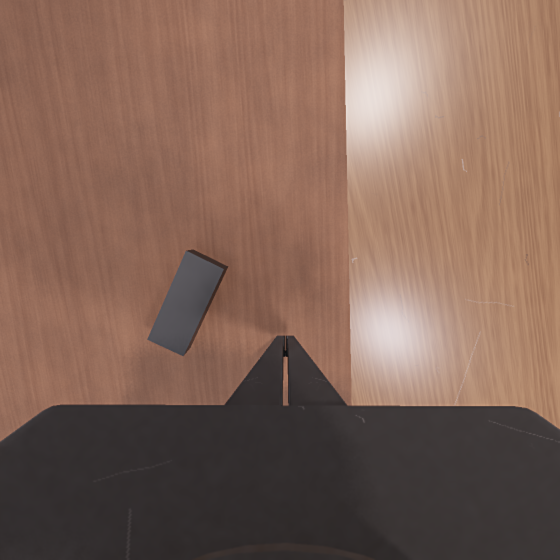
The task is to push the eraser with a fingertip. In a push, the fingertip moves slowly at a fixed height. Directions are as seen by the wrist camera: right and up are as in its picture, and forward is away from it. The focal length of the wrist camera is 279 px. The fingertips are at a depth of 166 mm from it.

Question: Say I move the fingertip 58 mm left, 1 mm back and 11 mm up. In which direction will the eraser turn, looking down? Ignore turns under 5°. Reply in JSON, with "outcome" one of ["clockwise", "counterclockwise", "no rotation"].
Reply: {"outcome": "clockwise"}
